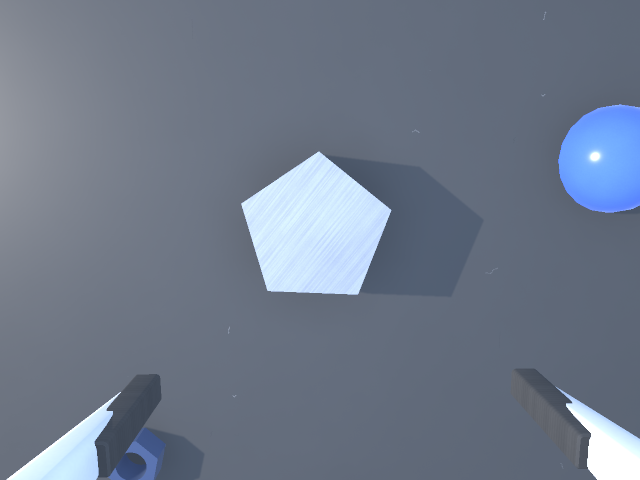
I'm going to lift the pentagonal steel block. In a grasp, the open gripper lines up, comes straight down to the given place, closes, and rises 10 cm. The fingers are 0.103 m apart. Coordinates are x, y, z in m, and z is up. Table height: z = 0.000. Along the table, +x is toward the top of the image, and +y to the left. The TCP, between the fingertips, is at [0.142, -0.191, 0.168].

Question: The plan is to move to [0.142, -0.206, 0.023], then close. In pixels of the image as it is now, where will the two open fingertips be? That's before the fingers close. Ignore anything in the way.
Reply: [264, 277] and [433, 275]

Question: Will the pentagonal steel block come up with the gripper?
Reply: No
